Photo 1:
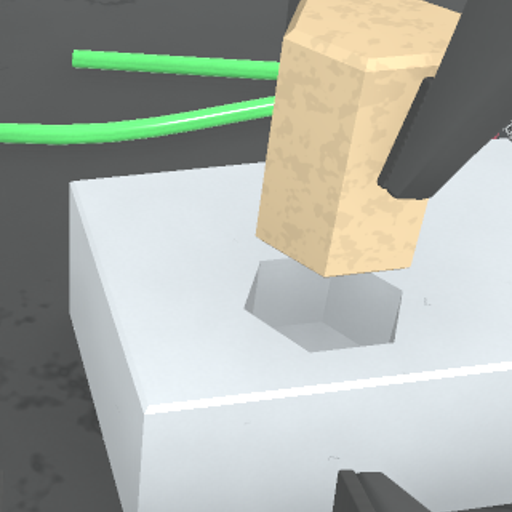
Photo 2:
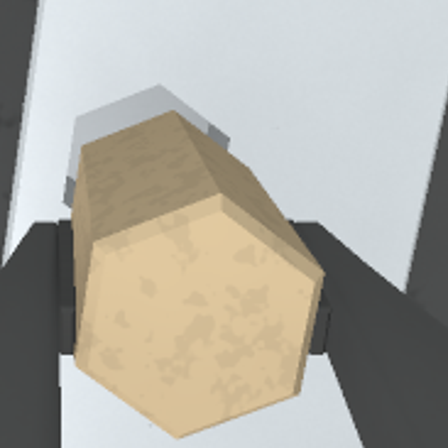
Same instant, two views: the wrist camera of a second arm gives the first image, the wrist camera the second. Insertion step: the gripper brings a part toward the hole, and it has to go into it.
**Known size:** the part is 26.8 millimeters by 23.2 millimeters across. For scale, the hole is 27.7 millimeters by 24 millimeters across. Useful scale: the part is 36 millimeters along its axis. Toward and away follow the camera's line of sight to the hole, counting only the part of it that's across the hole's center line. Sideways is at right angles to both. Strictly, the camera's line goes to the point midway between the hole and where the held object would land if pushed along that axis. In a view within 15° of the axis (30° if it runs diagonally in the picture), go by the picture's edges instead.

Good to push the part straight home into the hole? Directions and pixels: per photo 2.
Yes. It's lined up and straight, so push it straight in.

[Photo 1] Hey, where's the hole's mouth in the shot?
(323, 299)

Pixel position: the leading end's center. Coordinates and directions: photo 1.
(336, 233)

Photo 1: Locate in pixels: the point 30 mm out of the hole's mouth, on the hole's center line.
(355, 144)

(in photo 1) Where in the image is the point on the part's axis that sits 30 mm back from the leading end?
(371, 59)

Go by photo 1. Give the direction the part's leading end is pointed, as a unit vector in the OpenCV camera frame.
[0.03, 0.79, 0.61]

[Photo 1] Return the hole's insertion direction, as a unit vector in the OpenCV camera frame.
[0.03, 0.79, 0.61]

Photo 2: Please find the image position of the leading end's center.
(156, 200)

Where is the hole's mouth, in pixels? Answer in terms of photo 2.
(145, 170)

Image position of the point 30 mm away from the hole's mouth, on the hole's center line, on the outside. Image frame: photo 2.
(172, 248)

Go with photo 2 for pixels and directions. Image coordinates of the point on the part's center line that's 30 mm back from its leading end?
(191, 299)

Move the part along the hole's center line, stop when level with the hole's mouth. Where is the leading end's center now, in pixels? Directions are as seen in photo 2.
(146, 169)

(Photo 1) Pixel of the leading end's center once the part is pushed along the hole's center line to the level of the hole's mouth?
(322, 299)
